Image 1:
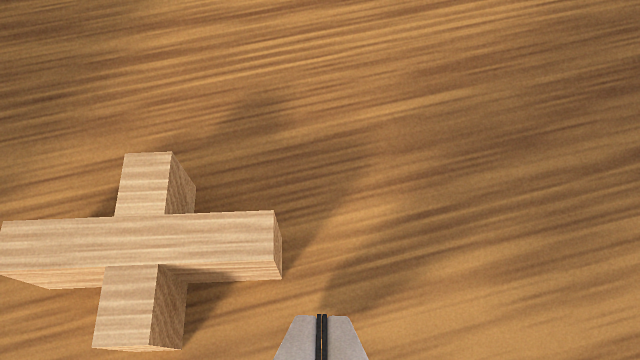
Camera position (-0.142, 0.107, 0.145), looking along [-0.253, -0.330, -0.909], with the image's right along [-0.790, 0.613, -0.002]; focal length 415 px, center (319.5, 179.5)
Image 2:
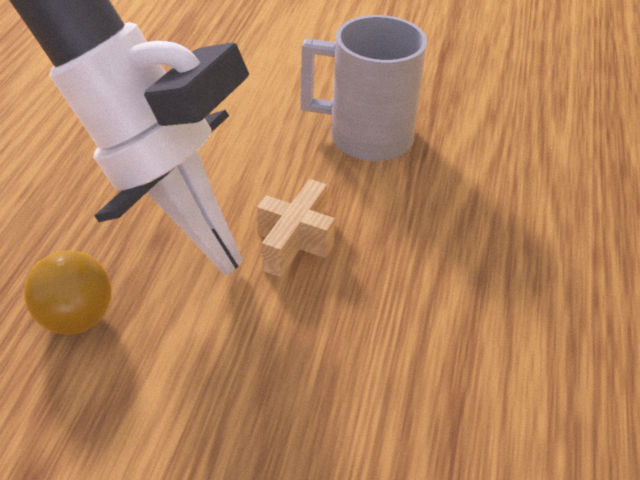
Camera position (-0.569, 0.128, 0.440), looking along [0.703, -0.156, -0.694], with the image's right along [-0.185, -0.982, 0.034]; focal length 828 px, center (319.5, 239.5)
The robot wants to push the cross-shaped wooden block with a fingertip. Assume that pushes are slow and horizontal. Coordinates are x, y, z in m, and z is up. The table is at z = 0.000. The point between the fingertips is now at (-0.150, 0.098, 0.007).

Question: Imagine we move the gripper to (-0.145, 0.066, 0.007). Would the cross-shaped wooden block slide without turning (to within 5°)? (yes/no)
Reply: no

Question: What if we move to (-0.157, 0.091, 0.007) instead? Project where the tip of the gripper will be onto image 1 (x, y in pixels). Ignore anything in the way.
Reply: (326, 293)

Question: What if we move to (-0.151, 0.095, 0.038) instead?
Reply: (319, 300)
